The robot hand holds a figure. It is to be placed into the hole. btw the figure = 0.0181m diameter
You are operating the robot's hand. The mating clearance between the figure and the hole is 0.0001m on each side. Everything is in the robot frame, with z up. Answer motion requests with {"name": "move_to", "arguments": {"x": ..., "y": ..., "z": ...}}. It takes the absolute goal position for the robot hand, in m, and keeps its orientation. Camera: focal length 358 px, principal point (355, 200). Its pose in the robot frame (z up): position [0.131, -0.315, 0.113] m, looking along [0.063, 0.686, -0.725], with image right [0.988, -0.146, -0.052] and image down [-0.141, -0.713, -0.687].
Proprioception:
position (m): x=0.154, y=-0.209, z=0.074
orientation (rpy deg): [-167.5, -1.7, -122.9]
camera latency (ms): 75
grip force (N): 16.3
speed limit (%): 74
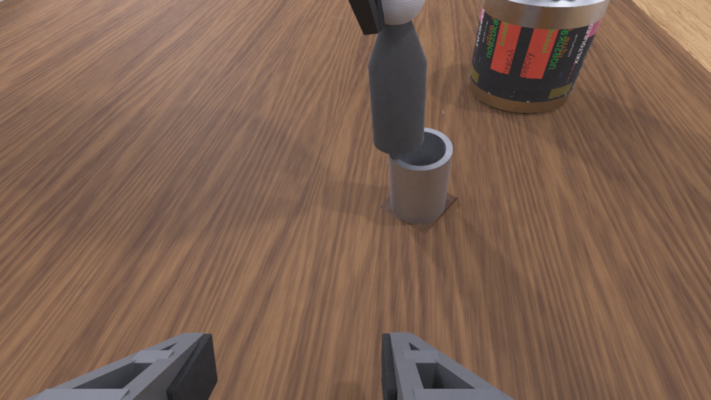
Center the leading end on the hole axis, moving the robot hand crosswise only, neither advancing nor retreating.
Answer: {"name": "move_to", "arguments": {"x": 0.161, "y": -0.214, "z": 0.074}}
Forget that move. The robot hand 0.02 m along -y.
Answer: {"name": "move_to", "arguments": {"x": 0.154, "y": -0.229, "z": 0.074}}
